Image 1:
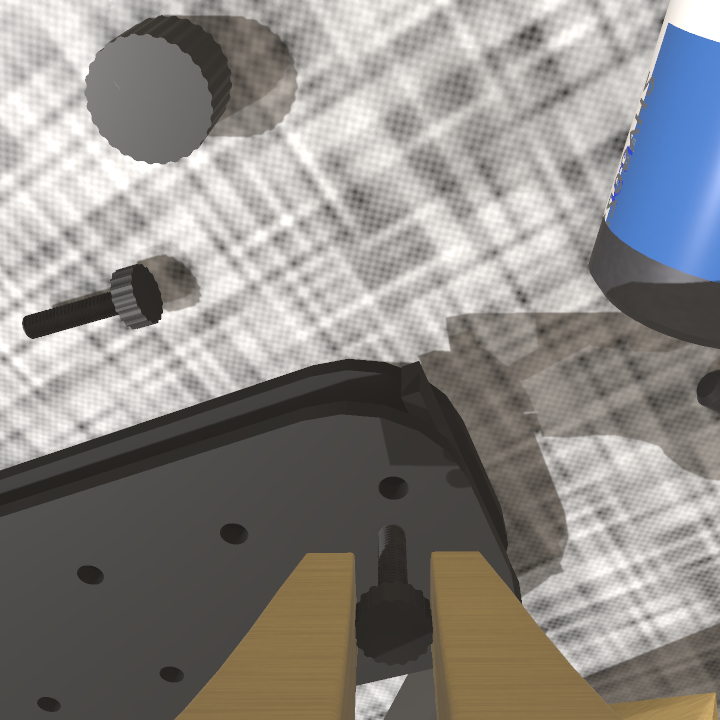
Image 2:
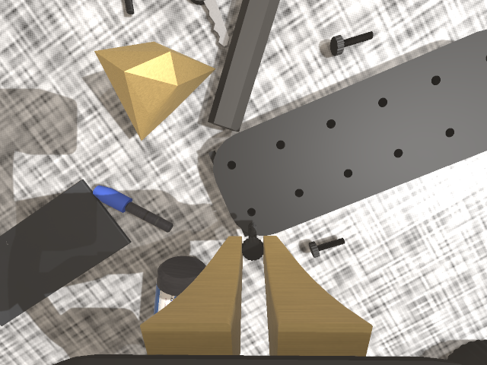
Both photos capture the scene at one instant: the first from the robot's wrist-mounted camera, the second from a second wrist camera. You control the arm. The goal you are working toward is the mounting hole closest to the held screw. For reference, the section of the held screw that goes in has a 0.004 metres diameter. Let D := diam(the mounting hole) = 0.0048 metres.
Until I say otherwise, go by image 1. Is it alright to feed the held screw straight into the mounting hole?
Not yet. Swing the held screw's tail end 12 degrees away from the viewer, pivoting on its tip. Shift the held screw 2.9 mm away from the viewer. Then slide it straight in.
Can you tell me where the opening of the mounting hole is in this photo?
(393, 488)
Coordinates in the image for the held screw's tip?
(391, 535)
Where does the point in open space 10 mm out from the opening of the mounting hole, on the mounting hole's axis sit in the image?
(392, 532)
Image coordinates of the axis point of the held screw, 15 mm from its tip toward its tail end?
(393, 601)
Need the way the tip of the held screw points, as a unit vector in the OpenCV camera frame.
[0.03, -0.35, 0.94]
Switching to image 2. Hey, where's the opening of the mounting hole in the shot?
(251, 212)
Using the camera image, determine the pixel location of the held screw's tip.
(252, 225)
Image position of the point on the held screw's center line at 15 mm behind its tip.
(252, 242)
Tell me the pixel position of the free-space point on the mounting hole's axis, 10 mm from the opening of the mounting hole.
(252, 217)
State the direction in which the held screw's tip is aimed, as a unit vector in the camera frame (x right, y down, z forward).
[0.03, -0.35, 0.94]
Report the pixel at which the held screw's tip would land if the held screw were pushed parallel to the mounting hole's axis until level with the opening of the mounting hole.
(251, 217)
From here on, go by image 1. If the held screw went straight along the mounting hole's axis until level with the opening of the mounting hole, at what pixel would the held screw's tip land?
(393, 474)
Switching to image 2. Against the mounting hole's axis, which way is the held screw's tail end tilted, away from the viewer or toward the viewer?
away
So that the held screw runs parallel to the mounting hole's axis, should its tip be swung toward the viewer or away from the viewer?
away
